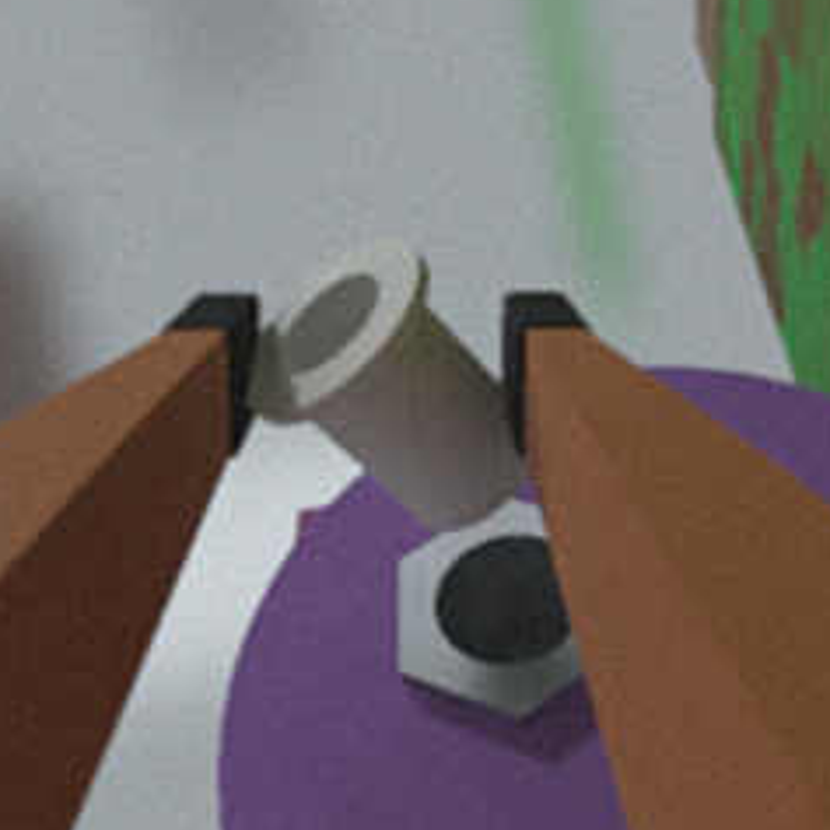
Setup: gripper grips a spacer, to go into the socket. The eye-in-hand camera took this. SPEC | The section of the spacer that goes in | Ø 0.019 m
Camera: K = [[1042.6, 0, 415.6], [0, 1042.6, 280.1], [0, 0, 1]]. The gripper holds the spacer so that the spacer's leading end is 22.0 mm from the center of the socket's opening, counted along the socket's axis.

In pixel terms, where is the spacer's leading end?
(474, 465)
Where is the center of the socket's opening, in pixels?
(509, 595)
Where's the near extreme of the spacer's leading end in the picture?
(487, 518)
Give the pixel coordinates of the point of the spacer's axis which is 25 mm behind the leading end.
(347, 341)
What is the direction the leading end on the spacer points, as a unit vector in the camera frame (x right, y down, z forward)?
[0.60, 0.65, 0.46]
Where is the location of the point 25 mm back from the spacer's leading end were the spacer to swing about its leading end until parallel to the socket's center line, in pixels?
(428, 312)
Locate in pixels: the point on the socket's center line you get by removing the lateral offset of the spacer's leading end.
(476, 486)
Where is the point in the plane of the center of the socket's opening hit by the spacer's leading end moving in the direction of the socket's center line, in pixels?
(506, 574)
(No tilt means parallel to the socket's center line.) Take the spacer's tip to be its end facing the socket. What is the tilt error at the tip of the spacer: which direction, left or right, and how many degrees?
Right, 23°
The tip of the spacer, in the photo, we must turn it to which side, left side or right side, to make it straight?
left
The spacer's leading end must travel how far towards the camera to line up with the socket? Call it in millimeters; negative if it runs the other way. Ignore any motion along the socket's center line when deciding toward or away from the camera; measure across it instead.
3.5
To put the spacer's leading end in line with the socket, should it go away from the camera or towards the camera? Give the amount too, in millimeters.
Towards, 3.5 mm
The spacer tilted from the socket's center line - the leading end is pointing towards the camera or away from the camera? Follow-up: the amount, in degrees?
Towards, 5°
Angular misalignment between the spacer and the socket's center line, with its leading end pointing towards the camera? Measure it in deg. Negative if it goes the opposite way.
5
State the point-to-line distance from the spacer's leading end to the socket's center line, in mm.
3.5 mm
